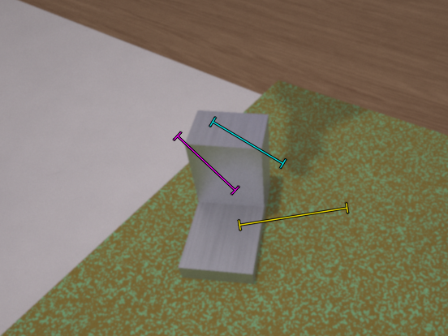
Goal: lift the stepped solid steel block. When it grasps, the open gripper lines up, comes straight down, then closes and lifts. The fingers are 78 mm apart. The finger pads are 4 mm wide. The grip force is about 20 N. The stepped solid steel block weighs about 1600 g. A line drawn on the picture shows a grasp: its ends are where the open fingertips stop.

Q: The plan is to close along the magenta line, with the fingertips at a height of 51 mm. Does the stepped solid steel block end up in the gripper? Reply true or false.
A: false
